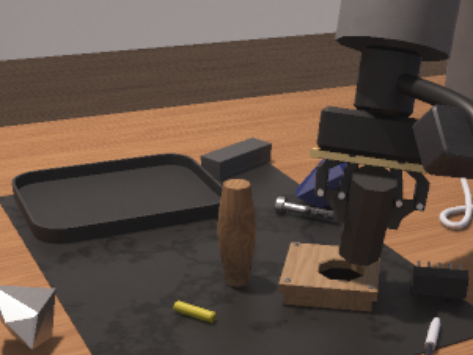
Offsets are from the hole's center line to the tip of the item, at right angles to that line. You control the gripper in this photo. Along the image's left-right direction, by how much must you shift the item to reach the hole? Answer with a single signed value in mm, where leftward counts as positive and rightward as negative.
+12 mm

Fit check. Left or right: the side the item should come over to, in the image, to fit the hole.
Left

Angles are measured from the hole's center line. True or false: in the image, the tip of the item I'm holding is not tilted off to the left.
False

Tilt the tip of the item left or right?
Right

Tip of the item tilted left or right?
Left

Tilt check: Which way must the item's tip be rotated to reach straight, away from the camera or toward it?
The tip must be rotated 12° toward the camera.

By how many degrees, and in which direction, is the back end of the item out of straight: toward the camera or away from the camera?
12°, toward the camera
